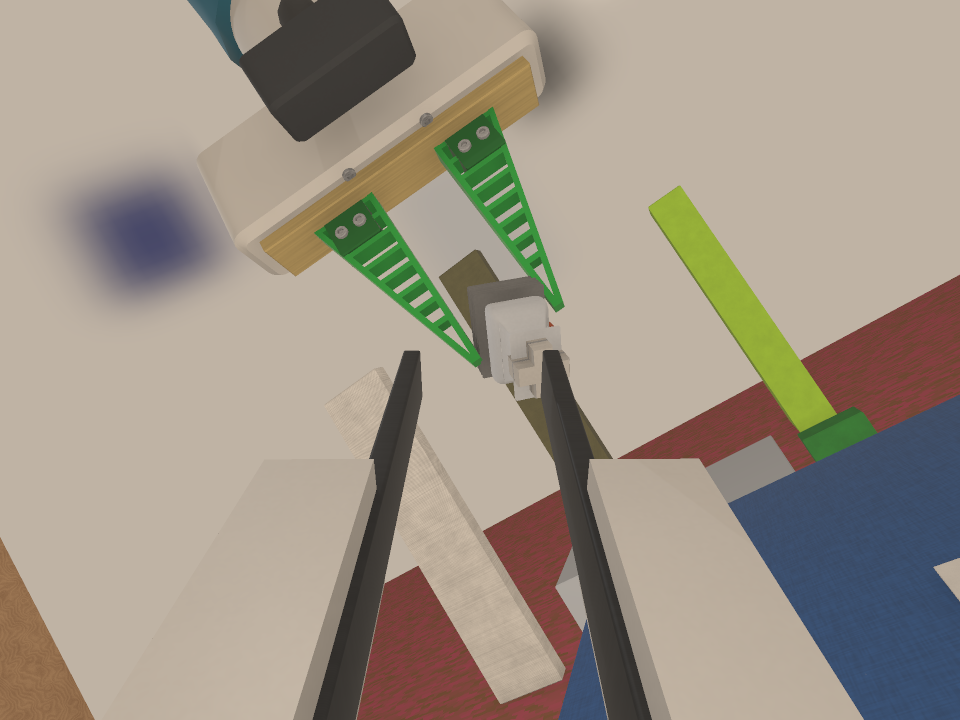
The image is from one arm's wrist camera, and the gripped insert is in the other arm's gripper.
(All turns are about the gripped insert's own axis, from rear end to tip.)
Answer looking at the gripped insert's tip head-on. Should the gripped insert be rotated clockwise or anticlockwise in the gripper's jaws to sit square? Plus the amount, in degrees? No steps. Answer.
26° anticlockwise
